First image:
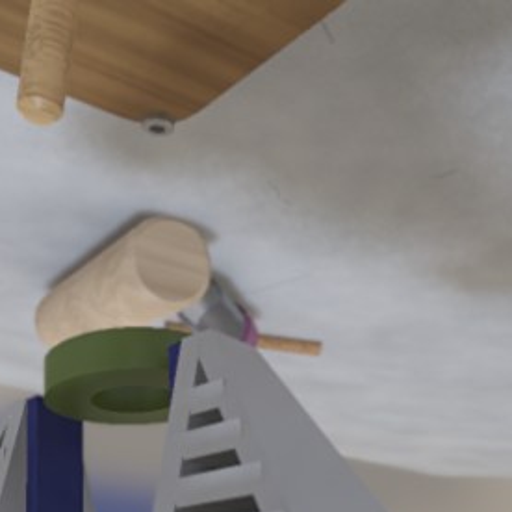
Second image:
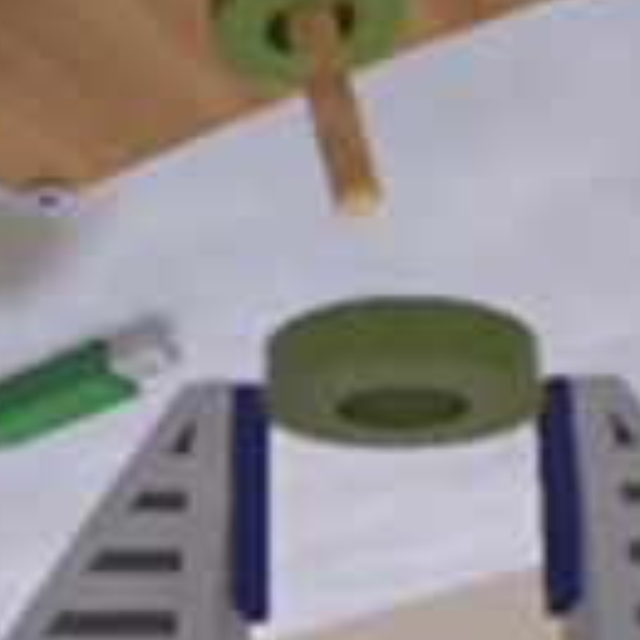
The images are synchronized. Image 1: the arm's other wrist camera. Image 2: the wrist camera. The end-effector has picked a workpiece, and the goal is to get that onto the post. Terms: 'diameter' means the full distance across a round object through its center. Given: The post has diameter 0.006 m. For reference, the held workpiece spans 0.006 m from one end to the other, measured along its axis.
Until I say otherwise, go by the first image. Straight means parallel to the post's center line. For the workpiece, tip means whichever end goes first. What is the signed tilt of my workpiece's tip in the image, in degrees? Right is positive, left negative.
-8°
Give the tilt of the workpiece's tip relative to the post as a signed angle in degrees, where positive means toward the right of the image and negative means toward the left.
-8°
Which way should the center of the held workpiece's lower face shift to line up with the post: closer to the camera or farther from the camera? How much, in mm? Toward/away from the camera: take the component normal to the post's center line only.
Closer, 11.9 mm
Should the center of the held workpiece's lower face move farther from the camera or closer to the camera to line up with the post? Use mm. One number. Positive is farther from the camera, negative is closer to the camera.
-11.9
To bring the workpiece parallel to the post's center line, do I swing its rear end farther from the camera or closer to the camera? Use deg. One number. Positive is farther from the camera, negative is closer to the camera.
10
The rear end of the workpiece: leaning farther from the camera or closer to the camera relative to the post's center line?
Closer
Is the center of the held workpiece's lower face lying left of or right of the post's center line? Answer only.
Right
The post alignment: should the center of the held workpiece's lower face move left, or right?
Left
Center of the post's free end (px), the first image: [38, 116]
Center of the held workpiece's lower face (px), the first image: [133, 361]
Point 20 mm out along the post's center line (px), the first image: [15, 271]
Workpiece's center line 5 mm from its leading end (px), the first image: [134, 395]
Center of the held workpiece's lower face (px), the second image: [401, 350]
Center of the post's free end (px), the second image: [360, 209]
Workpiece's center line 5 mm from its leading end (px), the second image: [402, 402]
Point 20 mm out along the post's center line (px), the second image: [401, 364]
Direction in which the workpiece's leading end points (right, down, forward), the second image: [-0.02, -0.97, 0.25]
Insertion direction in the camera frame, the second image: [-0.24, -0.94, 0.25]
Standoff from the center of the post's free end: 26.6 mm
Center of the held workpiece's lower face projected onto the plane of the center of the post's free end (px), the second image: [337, 112]
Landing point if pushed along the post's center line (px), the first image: [158, 179]
